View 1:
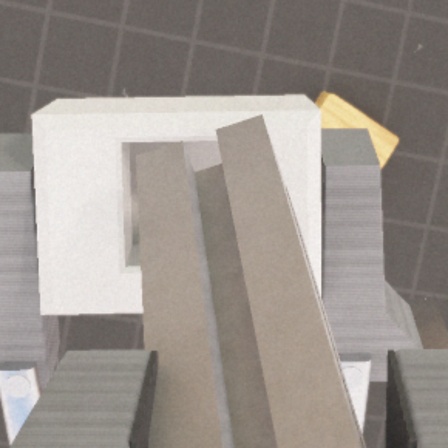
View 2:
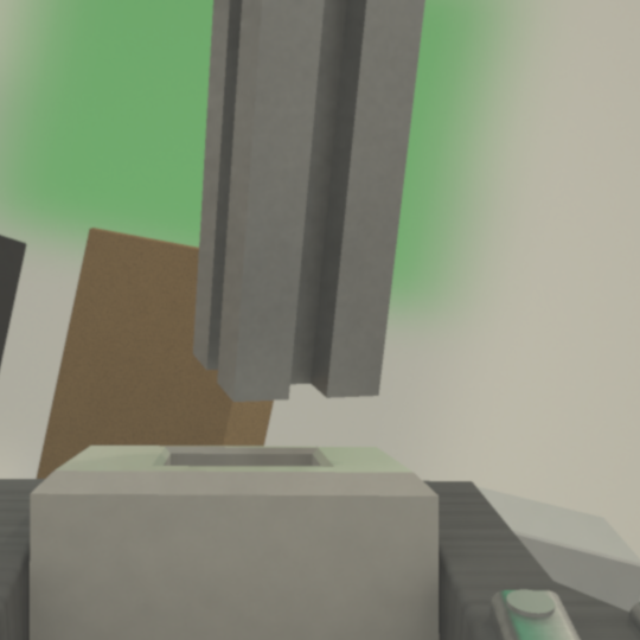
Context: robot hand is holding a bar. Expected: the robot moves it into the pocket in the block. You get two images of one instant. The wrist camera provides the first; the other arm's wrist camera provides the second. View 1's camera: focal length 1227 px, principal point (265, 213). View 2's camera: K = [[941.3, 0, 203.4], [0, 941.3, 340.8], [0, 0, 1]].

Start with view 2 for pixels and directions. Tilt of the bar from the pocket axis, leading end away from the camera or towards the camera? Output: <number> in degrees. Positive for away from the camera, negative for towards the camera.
+16.8
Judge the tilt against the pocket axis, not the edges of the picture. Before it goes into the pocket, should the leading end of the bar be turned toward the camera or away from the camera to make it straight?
toward
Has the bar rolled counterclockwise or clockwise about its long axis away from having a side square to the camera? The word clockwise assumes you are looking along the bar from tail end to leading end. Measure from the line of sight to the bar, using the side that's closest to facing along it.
counterclockwise
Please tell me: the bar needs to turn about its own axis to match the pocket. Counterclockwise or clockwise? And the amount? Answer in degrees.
17.7° clockwise
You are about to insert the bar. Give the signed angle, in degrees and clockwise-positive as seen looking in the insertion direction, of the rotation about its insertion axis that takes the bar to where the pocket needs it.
+17.7°
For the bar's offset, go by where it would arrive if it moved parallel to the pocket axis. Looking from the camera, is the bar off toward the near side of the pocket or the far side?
Far side
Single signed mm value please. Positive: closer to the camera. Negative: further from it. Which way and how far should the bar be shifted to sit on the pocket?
3.9
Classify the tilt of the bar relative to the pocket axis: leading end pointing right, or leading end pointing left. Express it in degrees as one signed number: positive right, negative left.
-4.3
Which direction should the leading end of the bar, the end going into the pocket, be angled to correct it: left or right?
right
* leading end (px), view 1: (219, 191)
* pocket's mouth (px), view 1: (186, 204)
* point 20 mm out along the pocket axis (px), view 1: (183, 226)
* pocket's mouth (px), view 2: (242, 455)
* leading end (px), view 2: (281, 373)
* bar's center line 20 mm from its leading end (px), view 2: (293, 230)
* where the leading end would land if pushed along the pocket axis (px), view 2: (281, 452)
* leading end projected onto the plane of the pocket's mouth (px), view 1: (219, 181)
